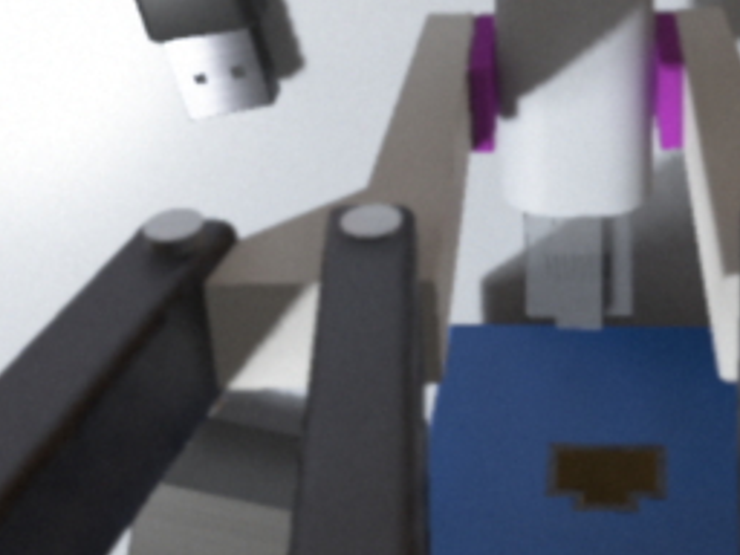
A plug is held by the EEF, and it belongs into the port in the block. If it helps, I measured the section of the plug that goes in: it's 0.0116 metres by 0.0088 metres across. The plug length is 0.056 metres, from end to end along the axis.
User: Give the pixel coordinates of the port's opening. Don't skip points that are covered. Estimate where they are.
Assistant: (606, 470)

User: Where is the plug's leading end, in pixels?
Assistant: (578, 300)

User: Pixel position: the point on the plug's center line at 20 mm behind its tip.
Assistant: (576, 144)

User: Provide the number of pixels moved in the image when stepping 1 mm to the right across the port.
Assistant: 8.3

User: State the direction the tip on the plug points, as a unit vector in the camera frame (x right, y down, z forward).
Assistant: [0.01, 0.92, 0.38]

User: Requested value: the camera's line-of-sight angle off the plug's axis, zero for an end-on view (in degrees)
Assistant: 55 degrees

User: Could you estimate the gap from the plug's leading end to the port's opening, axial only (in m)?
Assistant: 0.0244 m

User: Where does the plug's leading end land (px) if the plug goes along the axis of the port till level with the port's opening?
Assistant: (581, 470)

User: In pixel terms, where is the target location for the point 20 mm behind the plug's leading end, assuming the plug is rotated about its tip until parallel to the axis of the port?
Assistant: (576, 144)

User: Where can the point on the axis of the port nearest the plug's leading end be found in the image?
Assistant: (604, 300)

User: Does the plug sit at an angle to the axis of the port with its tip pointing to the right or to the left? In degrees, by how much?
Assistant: 0 degrees

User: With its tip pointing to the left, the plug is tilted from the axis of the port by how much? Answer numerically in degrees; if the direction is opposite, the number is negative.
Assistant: 0

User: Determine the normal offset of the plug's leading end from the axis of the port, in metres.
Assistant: 0.0029 m
